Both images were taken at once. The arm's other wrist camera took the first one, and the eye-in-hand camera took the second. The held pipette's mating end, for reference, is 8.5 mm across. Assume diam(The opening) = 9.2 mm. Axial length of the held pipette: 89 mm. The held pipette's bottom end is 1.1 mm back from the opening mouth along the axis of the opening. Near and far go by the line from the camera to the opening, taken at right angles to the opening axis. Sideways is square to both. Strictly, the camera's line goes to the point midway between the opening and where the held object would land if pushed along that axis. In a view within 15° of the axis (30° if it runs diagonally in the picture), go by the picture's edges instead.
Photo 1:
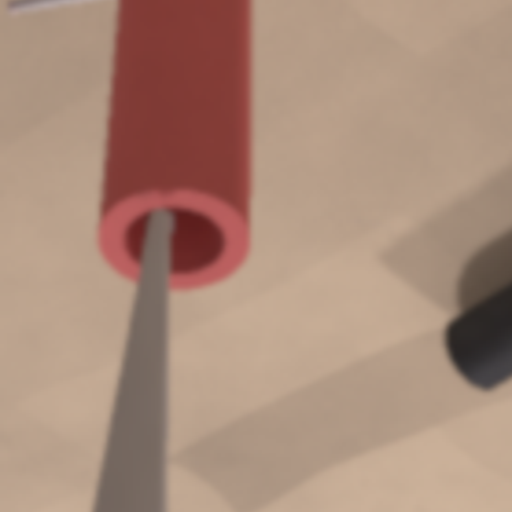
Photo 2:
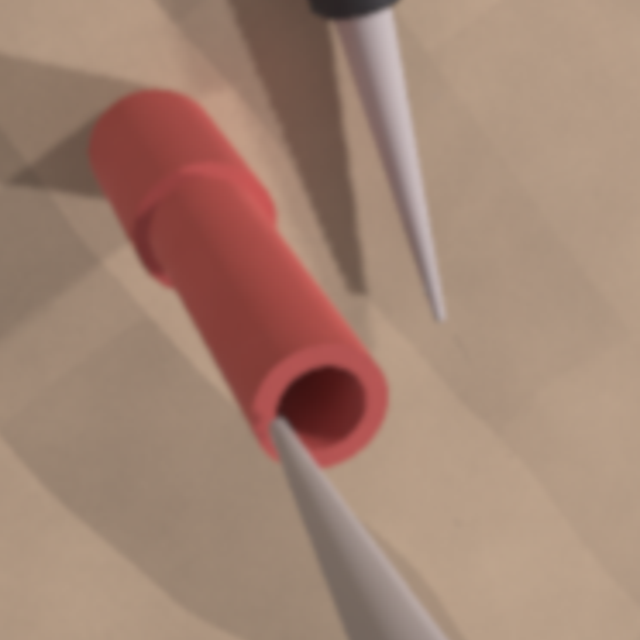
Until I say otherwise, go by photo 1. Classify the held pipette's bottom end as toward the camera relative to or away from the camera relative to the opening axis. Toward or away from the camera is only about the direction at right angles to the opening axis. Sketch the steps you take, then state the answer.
Photo 1: tip at [160, 215], opening at [174, 241]
Photo 2: tip at [276, 426], opening at [321, 407]
Let g be the gap along the axis, d the offset away from photo 1's camera, and s the offset to the right in photo 1
s ≈ -1.3 mm
In photo 1 it looks -2.3 mm out along the axis: 0.75 g + 0.67 d = -2.3
In photo 2 it looks -4.5 mm across the axis (right is positive): 0.81 d + 0.58 s = -4.5
Solving: g = 1.1 mm, d = -4.6 mm
So: toward
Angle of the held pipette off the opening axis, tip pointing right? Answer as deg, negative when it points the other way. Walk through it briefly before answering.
Tip at [160, 215]
20 mm back along its center line: [141, 399]
If it were straight, that would be at [150, 398]
The difference has a component of 8.9 px left
At about 12.62 px/mm, that's 8.9 / 12.62 = 0.7 mm
Its back end leans asin(0.7 / 20) = 2° that way, so its tip points right
So: 2
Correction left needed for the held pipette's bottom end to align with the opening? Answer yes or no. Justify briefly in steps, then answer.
Tip at [160, 215], opening at [174, 241]
Gap along the axis ≈ 1.1 mm
Pushed straight in, it lands at [161, 206]
Its miss has a component of 15.0 px left
Scale that way ≈ 11.32 px/mm
Offset = 15.0 / 11.32 = 1.3 mm
So: no
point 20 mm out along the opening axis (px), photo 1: [166, 422]
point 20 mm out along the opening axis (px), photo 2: [382, 501]
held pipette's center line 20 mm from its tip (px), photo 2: [333, 531]
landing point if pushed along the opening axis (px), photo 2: [273, 421]
